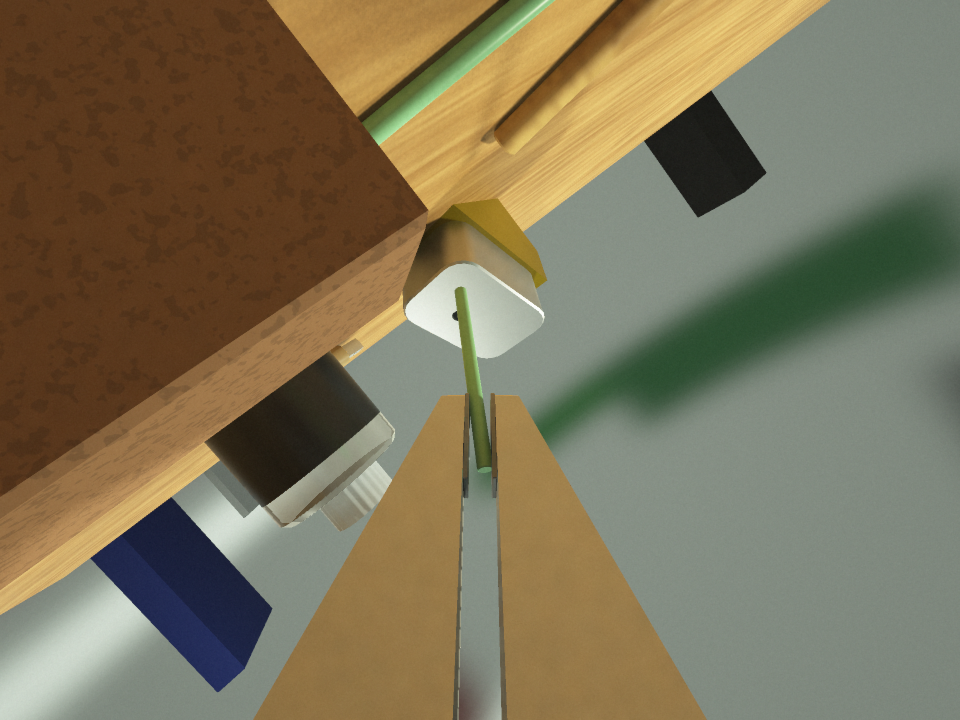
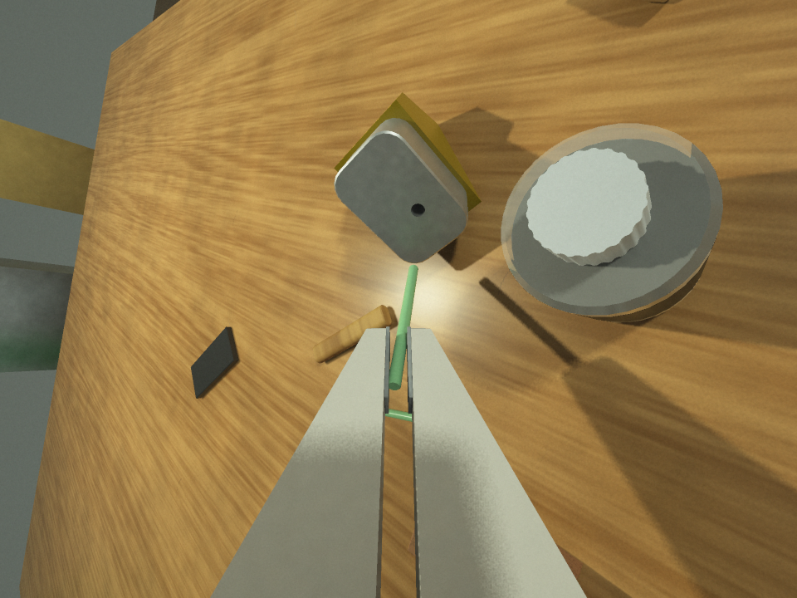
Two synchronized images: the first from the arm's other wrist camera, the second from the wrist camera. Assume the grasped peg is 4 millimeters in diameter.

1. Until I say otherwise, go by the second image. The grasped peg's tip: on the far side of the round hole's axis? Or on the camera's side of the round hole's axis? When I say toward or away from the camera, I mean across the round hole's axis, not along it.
Far side
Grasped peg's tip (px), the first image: [460, 290]
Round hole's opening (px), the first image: [459, 315]
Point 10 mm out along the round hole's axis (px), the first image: [462, 335]
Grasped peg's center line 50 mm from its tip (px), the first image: [479, 424]
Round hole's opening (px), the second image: [417, 210]
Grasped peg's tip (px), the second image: [413, 268]
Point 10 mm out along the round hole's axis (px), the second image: [415, 220]
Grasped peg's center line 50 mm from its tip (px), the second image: [399, 354]
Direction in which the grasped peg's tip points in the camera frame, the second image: [0.12, -0.61, 0.79]
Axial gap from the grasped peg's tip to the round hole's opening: 9.6 mm
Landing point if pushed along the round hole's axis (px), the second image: [415, 256]
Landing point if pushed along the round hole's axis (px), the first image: [457, 271]
